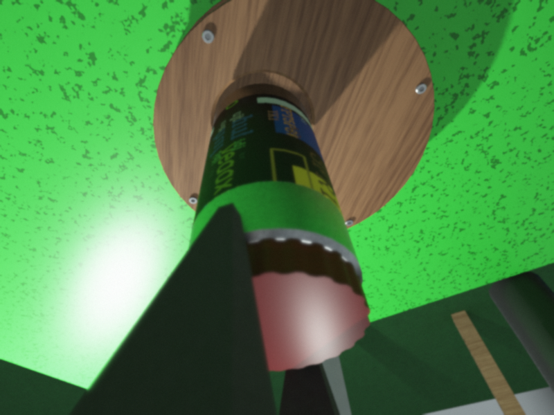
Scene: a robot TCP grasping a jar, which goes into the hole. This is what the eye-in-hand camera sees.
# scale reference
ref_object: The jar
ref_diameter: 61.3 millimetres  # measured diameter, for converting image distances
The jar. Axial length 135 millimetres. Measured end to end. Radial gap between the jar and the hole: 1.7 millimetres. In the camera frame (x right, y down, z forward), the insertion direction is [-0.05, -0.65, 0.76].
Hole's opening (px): [263, 124]
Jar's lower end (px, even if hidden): [261, 131]
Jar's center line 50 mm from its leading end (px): [264, 175]
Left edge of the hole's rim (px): [214, 127]
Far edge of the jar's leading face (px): [264, 169]
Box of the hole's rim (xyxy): [213, 73, 311, 165]
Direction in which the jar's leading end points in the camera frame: [-0.06, -0.65, 0.76]
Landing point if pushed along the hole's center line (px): [261, 124]
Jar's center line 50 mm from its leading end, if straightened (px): [264, 175]
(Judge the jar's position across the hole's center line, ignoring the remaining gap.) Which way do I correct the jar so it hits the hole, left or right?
right
